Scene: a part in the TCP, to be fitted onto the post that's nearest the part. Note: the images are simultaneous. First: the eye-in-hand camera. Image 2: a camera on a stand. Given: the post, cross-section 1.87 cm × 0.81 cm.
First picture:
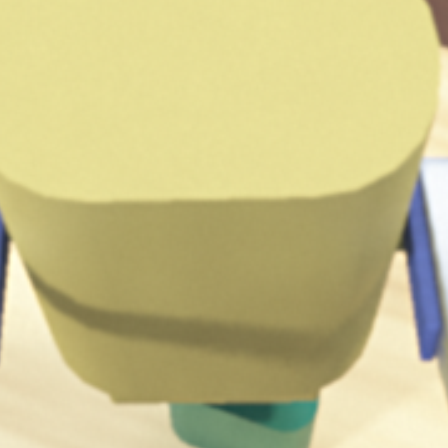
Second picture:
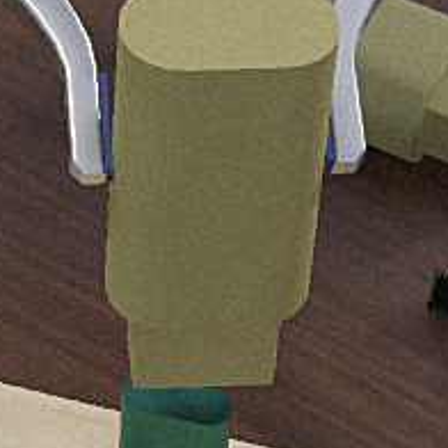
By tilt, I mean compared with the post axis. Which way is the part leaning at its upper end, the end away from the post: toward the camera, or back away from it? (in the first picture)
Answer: Toward the camera

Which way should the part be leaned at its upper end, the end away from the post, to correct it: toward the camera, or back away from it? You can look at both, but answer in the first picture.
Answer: Back away from it

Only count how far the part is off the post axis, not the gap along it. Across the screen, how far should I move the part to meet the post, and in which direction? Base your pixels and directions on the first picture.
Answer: 3 mm to the right

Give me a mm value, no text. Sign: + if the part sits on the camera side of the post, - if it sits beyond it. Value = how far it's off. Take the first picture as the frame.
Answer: -1

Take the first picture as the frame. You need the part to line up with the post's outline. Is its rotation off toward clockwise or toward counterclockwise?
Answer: It's off toward counterclockwise.
